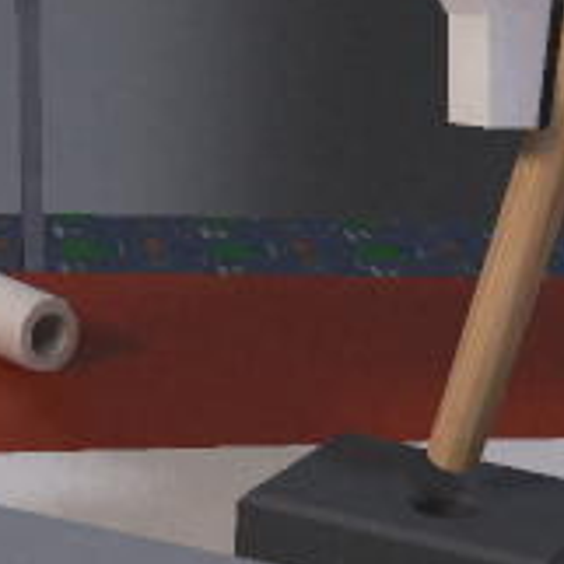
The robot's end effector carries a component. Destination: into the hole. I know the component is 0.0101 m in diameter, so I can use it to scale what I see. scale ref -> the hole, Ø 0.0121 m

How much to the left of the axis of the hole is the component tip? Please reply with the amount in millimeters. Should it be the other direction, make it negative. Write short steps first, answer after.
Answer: Bottom at x=452, y=456, hole at x=446, y=504
Gap along the axis ≈ 7.1 mm
Pushed straight in, it lands at x=448, y=493
Its miss has a component of 0.5 px to the right
Scale that way ≈ 5.37 px/mm
Offset = 0.5 / 5.37 = 0.1 mm
Answer: -0.1

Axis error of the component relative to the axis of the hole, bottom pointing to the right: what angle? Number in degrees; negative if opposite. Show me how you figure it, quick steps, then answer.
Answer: Bottom at x=452, y=456
50 mm back along its center line: x=537, y=196
If it were straight, that would be at x=489, y=166
The difference has a component of 51.0 px to the right
At about 6.04 px/mm, that's 51.0 / 6.04 = 8.4 mm
Its top leans asin(8.4 / 50) = 10° that way, so its bottom points to the left
Answer: -10

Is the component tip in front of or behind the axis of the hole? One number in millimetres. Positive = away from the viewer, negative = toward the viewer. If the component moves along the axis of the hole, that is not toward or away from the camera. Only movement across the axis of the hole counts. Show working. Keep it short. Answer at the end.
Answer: Bottom at x=452, y=456, hole at x=446, y=504
Gap along the axis ≈ 7.1 mm
Pushed straight in, it lands at x=448, y=493
Its miss has a component of 10.8 px away from the viewer
Scale that way ≈ 1.9 px/mm
Offset = 10.8 / 1.9 = 5.7 mm
Answer: +5.7

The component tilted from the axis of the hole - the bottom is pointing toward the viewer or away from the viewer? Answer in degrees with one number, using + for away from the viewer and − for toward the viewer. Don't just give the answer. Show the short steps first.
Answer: If it were straight, the component would be seen about 71° from end-on
It's seen about 59° from end-on
Its top leans 71 - 59 = 12° toward the viewer, so its bottom points away from the viewer
Answer: +12

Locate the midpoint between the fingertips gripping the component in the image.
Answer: x=556, y=127

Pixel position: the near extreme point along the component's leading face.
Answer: x=449, y=471

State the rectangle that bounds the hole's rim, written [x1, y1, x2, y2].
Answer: [413, 492, 479, 516]

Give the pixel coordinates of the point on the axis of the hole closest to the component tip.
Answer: x=451, y=466
